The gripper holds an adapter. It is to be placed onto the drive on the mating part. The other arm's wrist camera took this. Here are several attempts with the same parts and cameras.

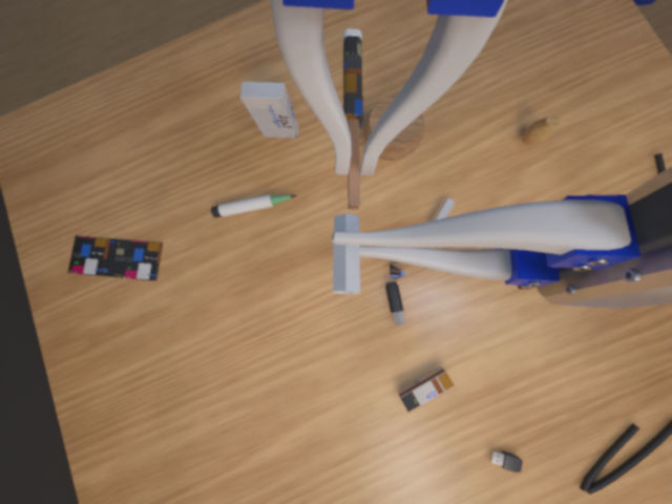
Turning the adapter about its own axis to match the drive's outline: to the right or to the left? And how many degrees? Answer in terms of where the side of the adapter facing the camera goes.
6° right

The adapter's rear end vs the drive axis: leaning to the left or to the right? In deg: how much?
0°
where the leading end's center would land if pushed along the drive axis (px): [346, 205]
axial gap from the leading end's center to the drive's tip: 7.6 mm

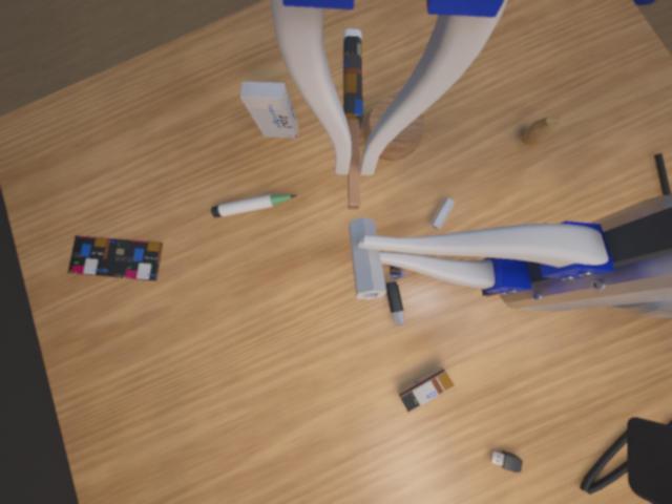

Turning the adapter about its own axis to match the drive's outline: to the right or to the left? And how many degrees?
2° left

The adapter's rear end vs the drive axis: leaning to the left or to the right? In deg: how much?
6° right
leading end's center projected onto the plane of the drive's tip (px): [360, 207]
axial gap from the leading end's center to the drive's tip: 10.0 mm

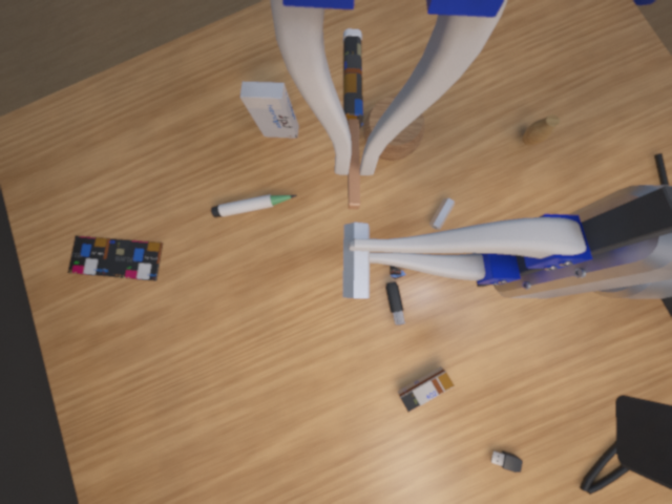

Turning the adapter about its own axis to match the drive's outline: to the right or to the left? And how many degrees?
15° right

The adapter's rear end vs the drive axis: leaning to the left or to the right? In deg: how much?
1° left
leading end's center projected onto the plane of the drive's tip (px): [356, 210]
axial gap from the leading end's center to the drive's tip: 9.4 mm

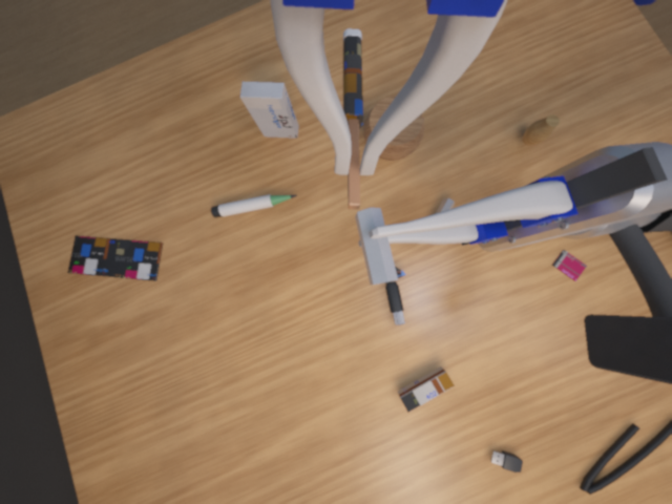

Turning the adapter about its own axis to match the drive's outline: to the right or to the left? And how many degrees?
2° left

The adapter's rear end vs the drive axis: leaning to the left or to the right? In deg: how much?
11° right
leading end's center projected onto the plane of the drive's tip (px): [367, 207]
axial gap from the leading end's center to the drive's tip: 2.6 mm

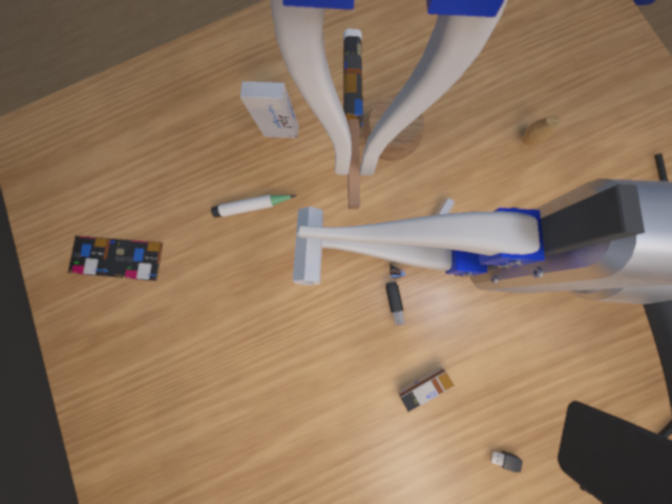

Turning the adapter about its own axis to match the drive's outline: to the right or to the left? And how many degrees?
5° right

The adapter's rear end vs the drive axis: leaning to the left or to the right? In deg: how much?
1° left
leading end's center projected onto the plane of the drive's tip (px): [311, 208]
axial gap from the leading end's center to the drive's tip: 2.5 mm

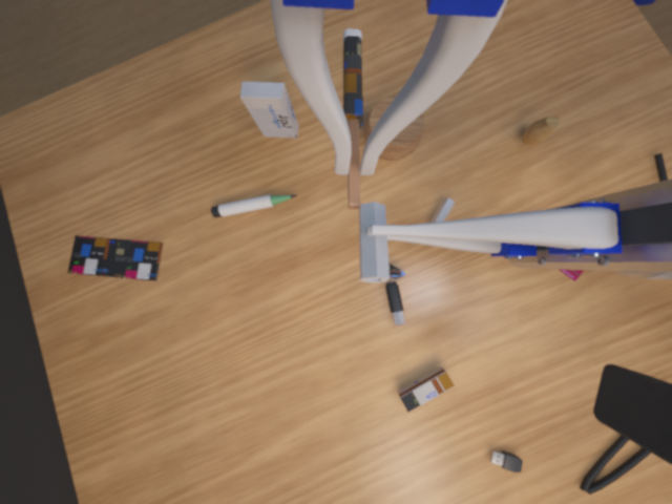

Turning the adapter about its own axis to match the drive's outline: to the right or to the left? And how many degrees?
0°

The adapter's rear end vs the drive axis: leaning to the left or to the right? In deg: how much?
0°
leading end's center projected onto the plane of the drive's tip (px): [371, 204]
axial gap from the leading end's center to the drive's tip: 1.8 mm

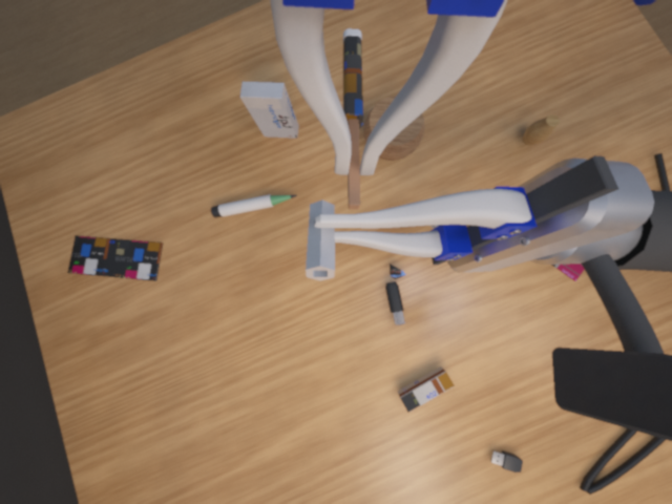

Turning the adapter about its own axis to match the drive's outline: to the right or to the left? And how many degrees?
1° left

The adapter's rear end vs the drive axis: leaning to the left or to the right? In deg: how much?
1° right
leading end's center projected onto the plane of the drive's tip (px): [322, 205]
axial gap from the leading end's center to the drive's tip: 1.9 mm

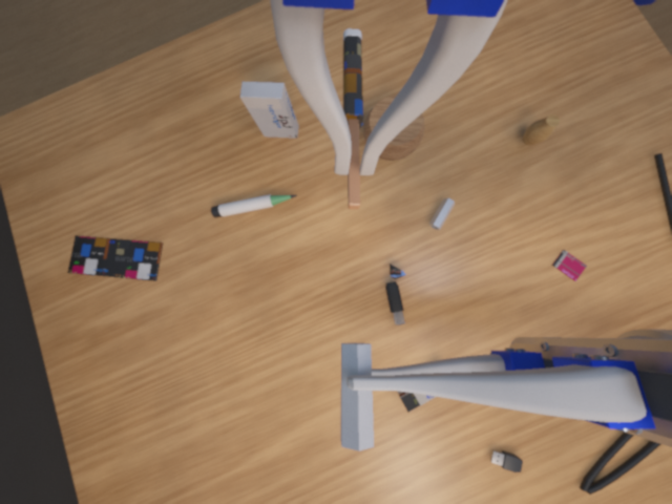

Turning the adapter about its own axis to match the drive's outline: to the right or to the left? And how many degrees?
0°

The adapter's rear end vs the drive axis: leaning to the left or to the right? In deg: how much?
0°
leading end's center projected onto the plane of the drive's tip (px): [354, 207]
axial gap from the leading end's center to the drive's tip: 69.6 mm
